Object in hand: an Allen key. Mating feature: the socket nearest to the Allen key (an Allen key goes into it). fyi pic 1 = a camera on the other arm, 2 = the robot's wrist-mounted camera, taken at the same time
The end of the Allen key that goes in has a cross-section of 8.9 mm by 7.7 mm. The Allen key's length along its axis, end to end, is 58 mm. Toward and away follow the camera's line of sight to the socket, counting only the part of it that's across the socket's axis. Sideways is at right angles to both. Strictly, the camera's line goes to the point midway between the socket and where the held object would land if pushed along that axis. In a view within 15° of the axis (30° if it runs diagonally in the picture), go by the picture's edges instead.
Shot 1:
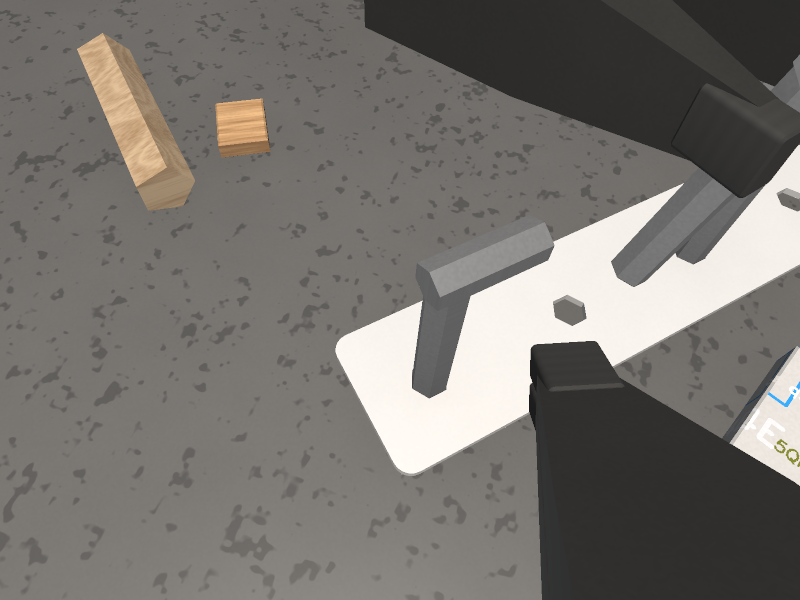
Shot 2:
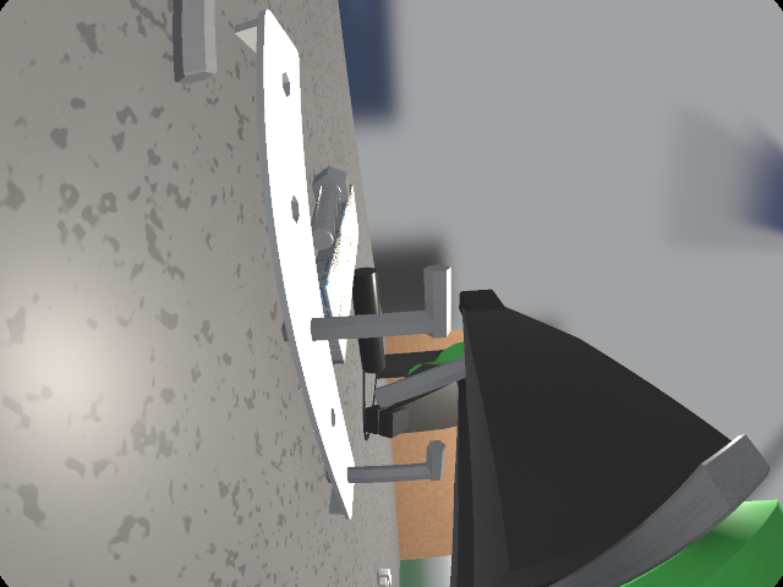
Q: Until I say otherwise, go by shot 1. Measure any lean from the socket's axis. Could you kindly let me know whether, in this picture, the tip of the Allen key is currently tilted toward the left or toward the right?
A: The tip is tilted toward the left.
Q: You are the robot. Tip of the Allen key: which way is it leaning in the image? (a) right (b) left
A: b
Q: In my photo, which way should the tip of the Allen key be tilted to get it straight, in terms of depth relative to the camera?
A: Away from the camera
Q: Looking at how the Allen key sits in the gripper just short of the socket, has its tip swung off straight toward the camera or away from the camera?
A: Its tip has swung 14° toward the camera.
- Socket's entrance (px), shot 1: [569, 310]
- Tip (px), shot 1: [626, 272]
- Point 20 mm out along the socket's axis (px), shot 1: [594, 265]
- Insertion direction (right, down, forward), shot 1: [-0.04, 0.54, 0.84]
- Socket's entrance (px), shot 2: [332, 417]
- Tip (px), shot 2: [377, 398]
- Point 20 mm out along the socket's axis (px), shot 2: [380, 415]
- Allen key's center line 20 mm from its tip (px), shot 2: [423, 382]
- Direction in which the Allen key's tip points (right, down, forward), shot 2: [-0.93, 0.36, 0.05]
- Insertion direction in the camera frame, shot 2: [-1.00, 0.07, 0.00]
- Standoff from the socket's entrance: 19.1 mm
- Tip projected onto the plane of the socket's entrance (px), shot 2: [332, 400]
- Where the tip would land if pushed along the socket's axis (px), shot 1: [598, 315]
